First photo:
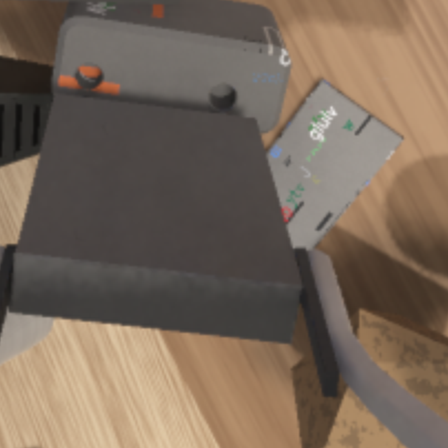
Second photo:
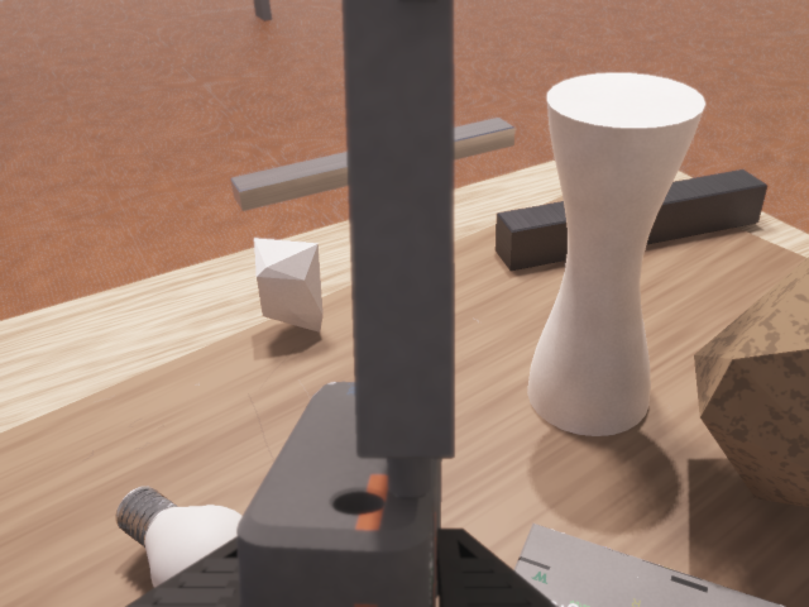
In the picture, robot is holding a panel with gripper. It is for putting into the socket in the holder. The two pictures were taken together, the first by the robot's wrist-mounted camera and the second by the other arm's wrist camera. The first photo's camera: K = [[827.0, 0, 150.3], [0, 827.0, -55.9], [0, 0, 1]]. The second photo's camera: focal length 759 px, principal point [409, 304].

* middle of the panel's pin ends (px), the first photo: [152, 113]
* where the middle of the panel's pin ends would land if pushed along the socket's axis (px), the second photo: [415, 449]
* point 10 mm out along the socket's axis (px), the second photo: [373, 377]
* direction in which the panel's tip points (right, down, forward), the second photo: [0.02, 0.98, 0.21]
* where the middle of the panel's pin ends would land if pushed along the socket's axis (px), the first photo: [152, 110]

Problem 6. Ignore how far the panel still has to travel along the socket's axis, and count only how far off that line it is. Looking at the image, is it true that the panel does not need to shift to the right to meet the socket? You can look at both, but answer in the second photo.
Yes

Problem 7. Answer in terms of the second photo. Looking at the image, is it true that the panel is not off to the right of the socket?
No
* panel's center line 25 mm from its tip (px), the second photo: [413, 256]
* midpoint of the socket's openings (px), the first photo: [156, 87]

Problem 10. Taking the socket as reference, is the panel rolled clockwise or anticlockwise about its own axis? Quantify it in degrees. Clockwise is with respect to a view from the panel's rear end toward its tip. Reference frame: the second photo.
1° anticlockwise

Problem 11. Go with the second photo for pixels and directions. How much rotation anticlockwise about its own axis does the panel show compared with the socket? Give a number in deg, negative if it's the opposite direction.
1
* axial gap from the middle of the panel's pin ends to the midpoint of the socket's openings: 1 mm

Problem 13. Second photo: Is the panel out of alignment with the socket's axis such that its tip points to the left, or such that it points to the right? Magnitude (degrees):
1° right

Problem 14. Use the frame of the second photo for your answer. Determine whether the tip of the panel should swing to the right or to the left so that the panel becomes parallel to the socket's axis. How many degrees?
1° left

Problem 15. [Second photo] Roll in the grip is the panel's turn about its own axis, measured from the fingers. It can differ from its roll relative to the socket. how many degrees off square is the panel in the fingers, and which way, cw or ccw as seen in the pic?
7° cw

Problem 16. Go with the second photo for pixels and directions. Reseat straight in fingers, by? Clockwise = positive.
-7°
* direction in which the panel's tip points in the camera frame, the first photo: [-0.01, -0.25, 0.97]
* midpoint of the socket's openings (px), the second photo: [374, 448]

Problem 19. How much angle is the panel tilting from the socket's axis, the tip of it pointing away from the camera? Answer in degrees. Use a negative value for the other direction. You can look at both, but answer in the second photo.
-1
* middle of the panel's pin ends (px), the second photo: [415, 441]

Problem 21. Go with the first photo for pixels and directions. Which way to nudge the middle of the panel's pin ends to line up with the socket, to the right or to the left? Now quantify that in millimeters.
1 mm right

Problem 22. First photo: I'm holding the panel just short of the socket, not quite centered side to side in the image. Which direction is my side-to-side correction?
Rightward.
